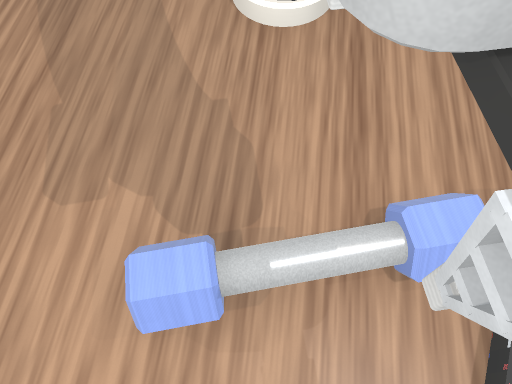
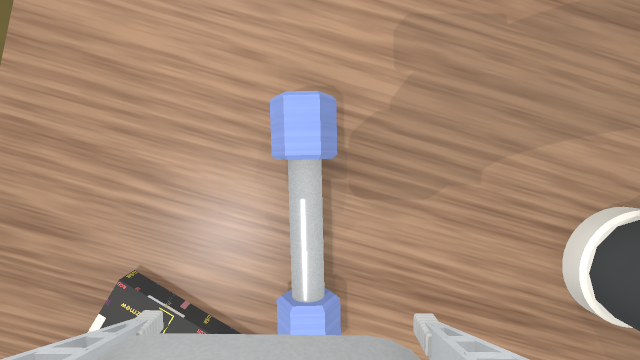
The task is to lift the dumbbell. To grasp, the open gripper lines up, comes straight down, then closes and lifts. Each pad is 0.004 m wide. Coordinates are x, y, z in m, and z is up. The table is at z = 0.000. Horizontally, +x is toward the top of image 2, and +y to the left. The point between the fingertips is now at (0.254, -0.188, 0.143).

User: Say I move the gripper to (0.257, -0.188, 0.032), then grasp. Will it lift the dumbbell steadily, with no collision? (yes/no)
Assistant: no

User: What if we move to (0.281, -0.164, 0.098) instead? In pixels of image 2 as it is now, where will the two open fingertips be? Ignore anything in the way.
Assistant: (156, 219) and (337, 222)

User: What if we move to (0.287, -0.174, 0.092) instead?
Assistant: (183, 206) and (359, 208)

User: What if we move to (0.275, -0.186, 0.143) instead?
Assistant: (157, 262) and (410, 265)

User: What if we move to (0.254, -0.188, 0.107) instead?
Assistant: (201, 280) and (391, 283)

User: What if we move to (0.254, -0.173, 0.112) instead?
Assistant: (162, 285) and (359, 287)
